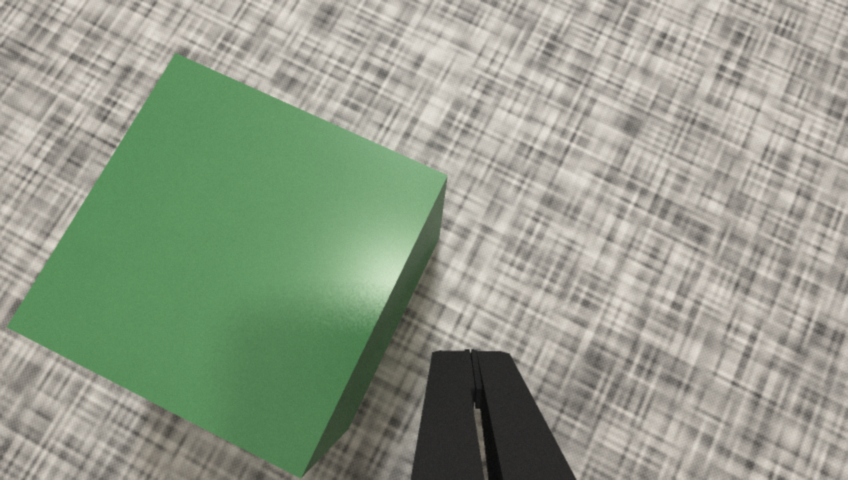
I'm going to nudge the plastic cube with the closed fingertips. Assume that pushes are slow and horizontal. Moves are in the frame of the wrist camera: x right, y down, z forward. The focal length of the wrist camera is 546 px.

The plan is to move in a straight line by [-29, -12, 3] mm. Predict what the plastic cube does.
It slides along with almost no turn.

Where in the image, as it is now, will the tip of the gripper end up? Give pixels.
[341, 301]

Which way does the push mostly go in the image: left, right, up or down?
left

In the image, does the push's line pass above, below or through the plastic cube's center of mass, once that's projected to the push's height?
Through it
